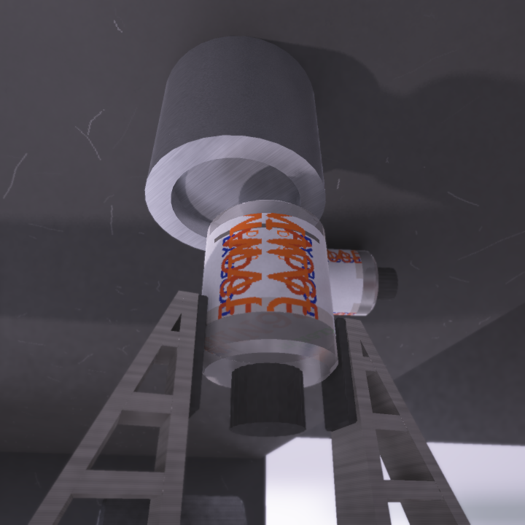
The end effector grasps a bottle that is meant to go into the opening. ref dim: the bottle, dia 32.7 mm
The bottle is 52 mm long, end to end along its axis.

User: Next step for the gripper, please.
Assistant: Shift the bottle 0.85 cm left and 0.32 cm closer to the camera. Then guide it straight in.
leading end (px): [265, 233]
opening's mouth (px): [236, 206]
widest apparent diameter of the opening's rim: 130 px
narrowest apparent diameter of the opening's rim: 85 px
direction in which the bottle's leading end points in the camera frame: [0.00, -0.84, 0.54]
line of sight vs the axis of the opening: 49.7°
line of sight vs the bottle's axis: 53.4°
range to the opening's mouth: 11.7 cm
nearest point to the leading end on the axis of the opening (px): [235, 226]
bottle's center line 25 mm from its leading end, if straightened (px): [266, 314]
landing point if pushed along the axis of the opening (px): [265, 214]
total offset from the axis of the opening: 0.91 cm
